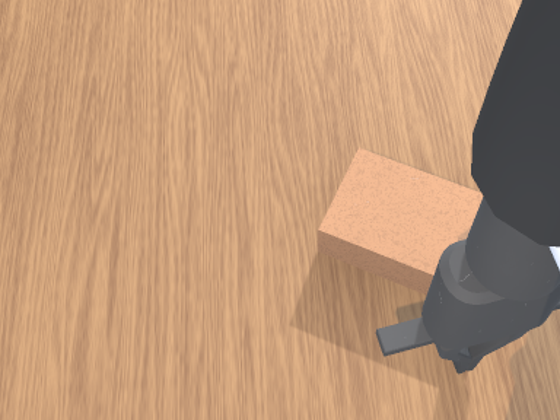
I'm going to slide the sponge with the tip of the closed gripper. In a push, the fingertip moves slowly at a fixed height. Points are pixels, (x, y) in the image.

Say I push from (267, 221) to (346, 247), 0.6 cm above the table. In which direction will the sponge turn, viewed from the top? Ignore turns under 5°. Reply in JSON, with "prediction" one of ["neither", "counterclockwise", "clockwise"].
{"prediction": "counterclockwise"}

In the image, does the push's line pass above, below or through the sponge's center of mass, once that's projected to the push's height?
Below it
